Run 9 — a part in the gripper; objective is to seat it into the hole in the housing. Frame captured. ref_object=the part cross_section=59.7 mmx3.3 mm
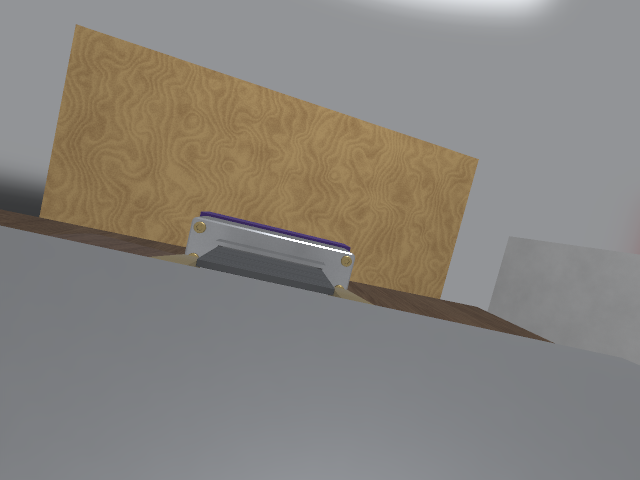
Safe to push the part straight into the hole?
Yes. It's lined up and straight, so guide it straight in.

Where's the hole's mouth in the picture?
[270, 260]

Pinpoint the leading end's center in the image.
[270, 261]

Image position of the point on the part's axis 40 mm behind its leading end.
[267, 275]

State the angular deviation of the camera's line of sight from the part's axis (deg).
9.1°

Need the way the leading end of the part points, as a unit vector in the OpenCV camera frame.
[-0.12, -0.09, 0.99]

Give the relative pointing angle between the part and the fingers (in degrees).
0.8°

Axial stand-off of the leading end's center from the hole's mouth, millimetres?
Unclear when looking along the axis: probably 0 to 11 mm. A look from the side would help.

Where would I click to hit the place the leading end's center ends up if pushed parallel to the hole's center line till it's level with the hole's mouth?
[270, 260]
